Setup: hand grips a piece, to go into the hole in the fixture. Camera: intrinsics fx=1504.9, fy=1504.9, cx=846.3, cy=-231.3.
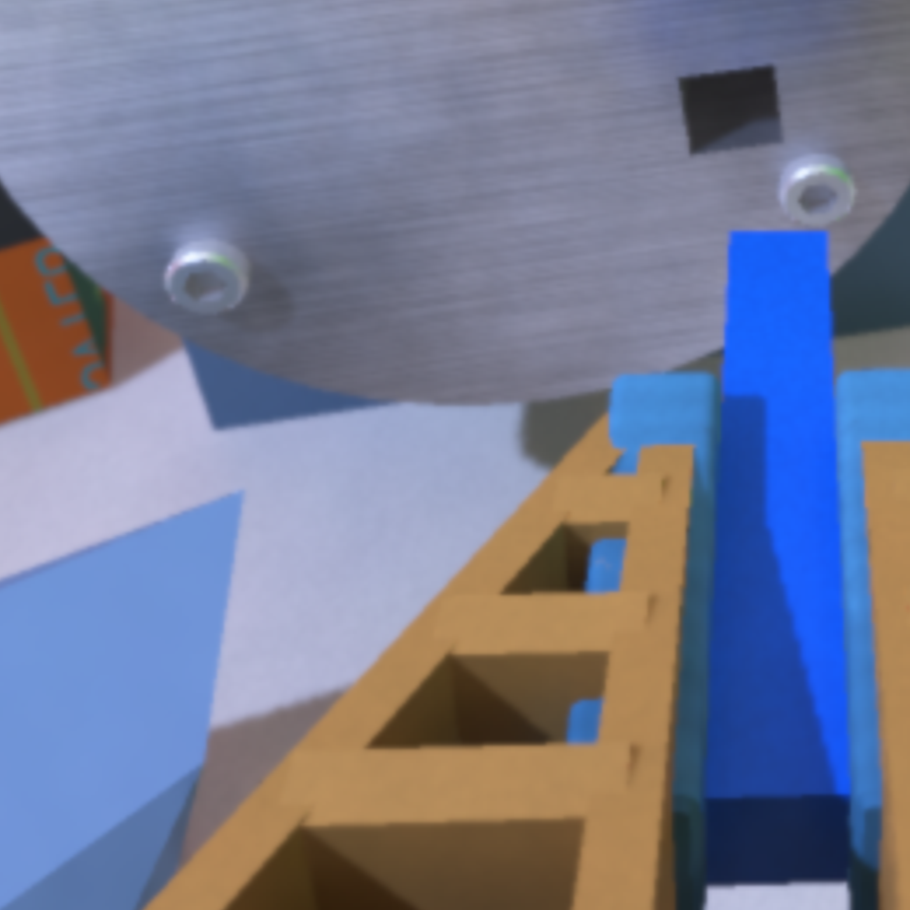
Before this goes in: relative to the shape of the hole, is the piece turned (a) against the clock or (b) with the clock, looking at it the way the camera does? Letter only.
b
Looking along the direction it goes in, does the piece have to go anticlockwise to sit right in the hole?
Yes
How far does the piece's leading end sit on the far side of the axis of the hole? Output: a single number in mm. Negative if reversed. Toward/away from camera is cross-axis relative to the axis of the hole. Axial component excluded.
4
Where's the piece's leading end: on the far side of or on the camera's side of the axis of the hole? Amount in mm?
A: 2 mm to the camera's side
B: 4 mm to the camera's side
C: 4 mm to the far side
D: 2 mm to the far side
C
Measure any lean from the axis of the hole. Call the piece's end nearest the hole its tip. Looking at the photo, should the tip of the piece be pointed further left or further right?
It should be pointed further left.
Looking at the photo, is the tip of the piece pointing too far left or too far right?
It's pointing too far right.
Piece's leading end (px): (778, 269)
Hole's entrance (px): (731, 110)
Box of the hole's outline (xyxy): [677, 64, 783, 155]
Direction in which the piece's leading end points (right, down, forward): [-0.04, -0.41, 0.91]
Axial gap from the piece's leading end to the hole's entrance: 15 mm
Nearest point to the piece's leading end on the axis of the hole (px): (740, 227)
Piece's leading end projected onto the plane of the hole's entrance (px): (765, 149)
